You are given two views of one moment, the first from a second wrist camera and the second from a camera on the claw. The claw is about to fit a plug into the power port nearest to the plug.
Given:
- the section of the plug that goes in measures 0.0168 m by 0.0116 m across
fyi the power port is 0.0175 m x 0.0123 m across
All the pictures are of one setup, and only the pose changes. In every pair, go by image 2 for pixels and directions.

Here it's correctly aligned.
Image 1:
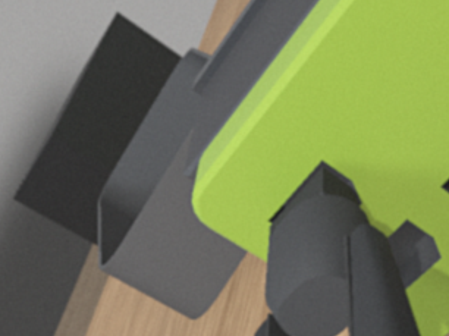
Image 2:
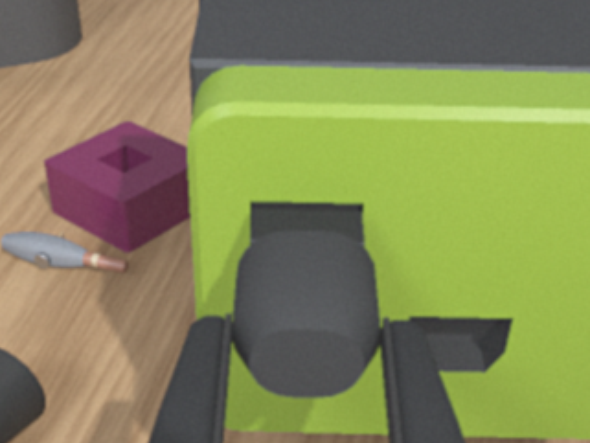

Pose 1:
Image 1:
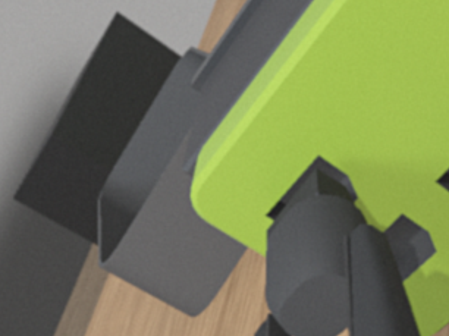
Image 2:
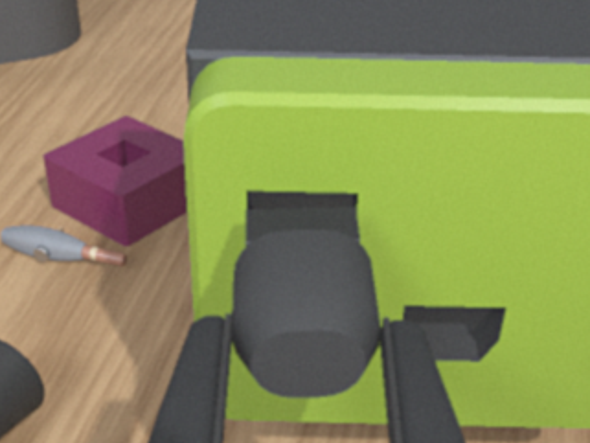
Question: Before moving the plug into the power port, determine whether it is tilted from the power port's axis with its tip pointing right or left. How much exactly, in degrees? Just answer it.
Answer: 2° left
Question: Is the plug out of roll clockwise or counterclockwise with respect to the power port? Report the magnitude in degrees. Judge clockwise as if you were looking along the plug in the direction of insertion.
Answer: 2° counterclockwise
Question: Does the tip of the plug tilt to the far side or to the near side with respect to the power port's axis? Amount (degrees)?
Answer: 1° to the near side
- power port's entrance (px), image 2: (301, 225)
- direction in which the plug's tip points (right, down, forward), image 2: [-0.01, -0.69, 0.72]
